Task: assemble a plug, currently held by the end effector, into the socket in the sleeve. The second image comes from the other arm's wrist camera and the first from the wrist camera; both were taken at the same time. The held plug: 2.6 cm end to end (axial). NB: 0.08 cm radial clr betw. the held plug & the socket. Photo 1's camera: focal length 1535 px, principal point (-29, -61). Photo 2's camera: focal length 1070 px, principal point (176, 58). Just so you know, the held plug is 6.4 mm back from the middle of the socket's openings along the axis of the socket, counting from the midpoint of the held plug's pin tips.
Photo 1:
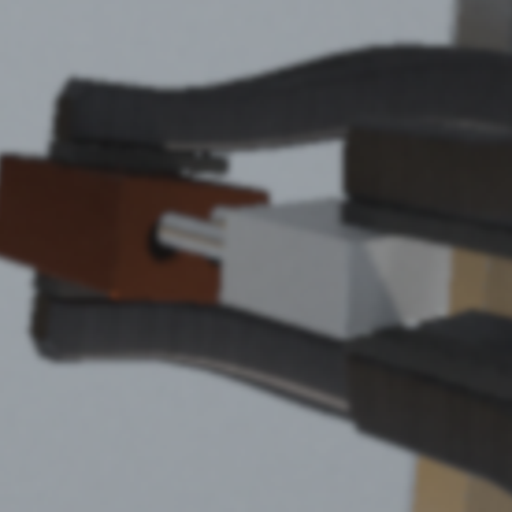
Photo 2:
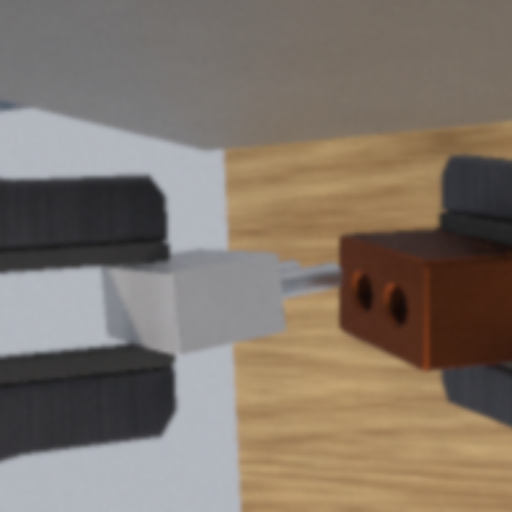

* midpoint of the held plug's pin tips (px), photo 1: (194, 224)
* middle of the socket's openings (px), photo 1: (195, 242)
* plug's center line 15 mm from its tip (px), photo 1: (306, 254)
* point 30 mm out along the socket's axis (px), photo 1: (385, 290)
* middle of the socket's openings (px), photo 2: (378, 298)
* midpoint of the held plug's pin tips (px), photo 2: (313, 273)
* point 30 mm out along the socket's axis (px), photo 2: (152, 318)
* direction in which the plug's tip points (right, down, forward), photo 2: [0.85, -0.04, 0.52]
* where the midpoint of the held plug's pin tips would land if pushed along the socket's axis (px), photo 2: (357, 270)
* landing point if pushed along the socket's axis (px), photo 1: (160, 216)

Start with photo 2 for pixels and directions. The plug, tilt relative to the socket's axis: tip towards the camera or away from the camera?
away

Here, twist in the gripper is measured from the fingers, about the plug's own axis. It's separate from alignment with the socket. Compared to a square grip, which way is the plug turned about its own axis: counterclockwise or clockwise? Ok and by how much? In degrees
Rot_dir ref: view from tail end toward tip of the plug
1° clockwise

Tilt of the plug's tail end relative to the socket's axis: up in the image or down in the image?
down

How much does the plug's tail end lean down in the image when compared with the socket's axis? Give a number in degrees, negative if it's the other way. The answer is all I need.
5

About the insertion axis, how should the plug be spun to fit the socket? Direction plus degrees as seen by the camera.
CW 7°

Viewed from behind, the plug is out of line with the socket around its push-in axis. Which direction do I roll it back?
Clockwise

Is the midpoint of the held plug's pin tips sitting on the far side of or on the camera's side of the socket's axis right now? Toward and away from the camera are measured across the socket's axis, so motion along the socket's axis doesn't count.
far side

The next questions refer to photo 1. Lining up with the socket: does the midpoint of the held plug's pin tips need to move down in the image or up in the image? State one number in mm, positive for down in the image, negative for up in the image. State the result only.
1.9
